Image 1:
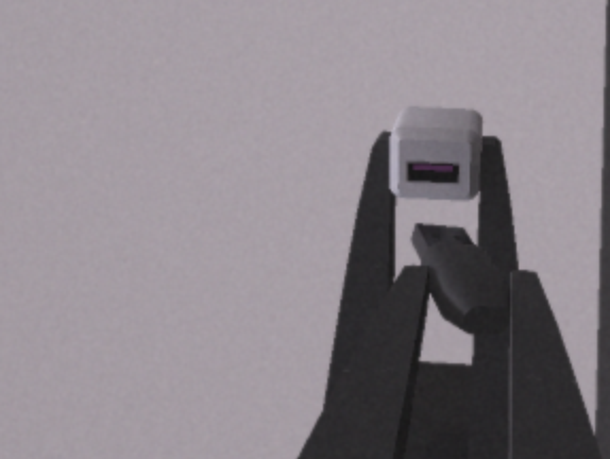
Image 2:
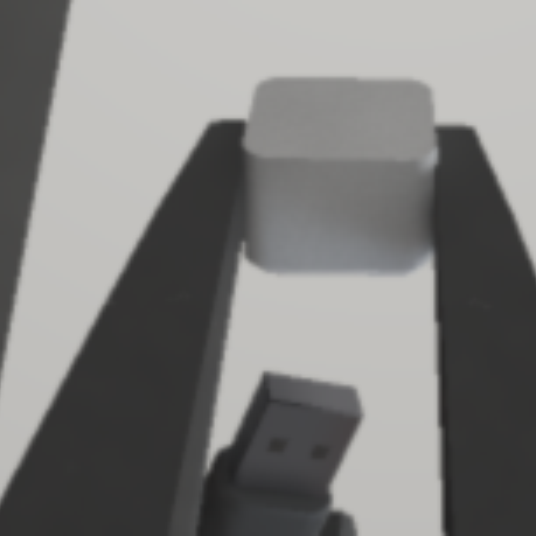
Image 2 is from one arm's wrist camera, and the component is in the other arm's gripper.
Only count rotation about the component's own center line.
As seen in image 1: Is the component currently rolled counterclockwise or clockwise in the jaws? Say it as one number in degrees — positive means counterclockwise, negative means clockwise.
-14

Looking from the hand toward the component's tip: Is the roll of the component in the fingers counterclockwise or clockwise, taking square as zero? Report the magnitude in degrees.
14 deg clockwise

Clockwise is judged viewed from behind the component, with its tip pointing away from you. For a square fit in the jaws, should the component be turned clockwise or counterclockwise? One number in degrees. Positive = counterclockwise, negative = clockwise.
+14

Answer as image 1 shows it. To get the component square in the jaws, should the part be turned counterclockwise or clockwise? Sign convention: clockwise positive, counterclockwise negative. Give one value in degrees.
-14
